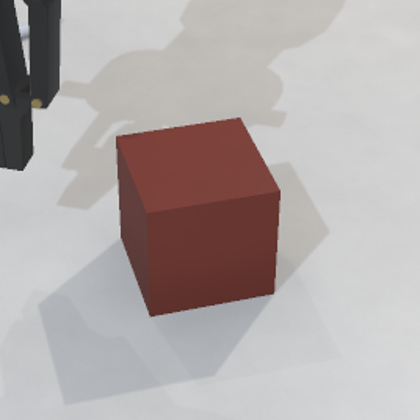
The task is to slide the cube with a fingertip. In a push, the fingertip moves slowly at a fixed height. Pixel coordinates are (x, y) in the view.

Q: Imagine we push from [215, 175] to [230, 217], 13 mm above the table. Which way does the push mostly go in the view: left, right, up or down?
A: down

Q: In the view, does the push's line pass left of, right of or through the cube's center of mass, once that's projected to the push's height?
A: Right of it

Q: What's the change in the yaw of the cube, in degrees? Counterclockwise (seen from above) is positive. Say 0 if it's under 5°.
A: -27
